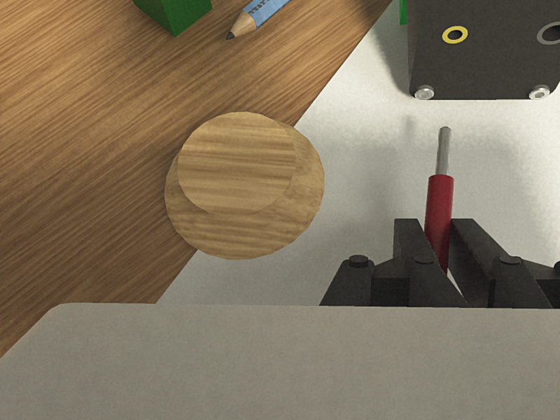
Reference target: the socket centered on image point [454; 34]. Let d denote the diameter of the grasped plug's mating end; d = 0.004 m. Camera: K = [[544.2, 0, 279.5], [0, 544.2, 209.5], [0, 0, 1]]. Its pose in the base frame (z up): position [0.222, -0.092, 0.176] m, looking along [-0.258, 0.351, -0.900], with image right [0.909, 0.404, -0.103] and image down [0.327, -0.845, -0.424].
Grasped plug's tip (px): (445,128)
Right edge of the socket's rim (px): (462,33)
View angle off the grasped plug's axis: 60°
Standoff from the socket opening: 25 mm
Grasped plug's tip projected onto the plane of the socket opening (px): (441,66)

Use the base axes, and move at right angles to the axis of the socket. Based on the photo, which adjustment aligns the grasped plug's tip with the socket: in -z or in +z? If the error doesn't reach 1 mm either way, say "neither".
+z

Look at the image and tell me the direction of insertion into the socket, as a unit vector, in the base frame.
[-0.34, 0.94, 0.00]

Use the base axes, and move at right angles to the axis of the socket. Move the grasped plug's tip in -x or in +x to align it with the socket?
+x

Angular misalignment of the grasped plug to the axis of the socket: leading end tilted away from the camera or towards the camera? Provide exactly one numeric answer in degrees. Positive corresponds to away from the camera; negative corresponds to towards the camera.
-3

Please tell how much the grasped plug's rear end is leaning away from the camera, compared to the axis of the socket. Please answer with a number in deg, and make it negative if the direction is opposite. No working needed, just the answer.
3

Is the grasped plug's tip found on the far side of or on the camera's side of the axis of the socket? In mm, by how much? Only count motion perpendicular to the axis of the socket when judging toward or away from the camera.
14 mm to the far side

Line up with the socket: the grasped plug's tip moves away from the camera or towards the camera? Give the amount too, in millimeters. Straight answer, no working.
14 mm towards

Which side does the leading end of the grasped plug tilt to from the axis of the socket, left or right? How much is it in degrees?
7° right
